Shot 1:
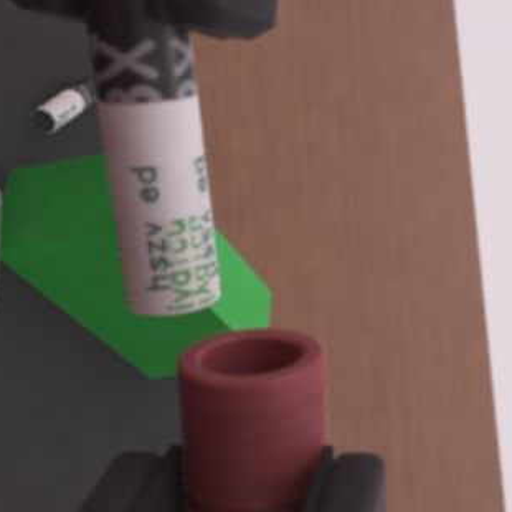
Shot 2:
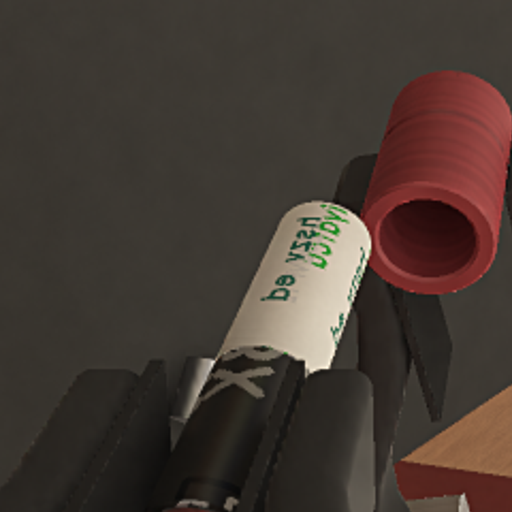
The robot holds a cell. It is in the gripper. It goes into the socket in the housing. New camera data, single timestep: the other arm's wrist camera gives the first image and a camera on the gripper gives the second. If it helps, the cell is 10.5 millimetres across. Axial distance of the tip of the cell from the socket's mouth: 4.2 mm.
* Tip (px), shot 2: (325, 238)
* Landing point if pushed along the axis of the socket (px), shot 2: (332, 216)
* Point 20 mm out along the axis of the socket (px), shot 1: (243, 184)
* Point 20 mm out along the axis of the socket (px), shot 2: (402, 355)
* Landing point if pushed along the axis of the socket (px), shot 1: (176, 335)

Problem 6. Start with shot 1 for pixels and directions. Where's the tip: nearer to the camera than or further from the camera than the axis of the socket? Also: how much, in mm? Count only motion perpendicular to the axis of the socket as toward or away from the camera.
Further, 8 mm

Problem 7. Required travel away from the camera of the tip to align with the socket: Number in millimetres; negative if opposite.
-8
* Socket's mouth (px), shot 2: (426, 241)
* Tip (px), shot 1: (174, 302)
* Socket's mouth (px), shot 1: (251, 353)
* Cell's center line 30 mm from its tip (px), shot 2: (246, 428)

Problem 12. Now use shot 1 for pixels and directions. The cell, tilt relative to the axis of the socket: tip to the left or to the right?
Right

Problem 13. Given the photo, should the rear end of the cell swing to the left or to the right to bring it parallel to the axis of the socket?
Right
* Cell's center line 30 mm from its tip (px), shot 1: (141, 45)

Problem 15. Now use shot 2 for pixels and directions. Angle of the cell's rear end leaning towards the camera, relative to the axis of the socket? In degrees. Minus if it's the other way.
-1.1
